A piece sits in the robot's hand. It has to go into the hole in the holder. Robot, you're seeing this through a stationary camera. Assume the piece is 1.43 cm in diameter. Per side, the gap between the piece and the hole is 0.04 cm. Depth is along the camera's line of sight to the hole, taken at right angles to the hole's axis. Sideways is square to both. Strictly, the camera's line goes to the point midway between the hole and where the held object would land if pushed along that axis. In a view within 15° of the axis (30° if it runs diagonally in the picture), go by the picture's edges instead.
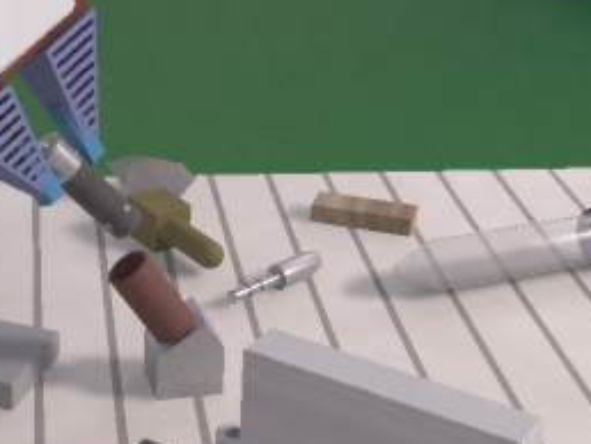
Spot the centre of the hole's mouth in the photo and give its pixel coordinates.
(126, 266)
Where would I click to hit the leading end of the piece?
(126, 224)
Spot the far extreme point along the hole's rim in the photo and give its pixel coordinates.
(121, 259)
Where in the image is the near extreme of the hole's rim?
(132, 273)
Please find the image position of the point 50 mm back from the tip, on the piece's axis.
(43, 147)
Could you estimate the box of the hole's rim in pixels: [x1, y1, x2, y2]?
[111, 252, 142, 280]
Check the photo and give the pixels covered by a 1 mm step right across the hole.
2.6
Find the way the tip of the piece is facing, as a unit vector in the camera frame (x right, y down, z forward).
[0.61, 0.62, 0.49]
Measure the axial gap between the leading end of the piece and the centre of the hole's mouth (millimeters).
13.5 mm
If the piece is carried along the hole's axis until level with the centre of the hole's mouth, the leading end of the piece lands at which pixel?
(145, 248)
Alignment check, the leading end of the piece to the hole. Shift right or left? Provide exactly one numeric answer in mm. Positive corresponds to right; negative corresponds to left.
-10.0
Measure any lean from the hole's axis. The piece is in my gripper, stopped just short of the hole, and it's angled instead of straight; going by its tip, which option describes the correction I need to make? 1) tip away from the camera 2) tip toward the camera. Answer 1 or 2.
2
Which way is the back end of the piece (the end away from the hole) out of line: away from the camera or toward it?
Toward it
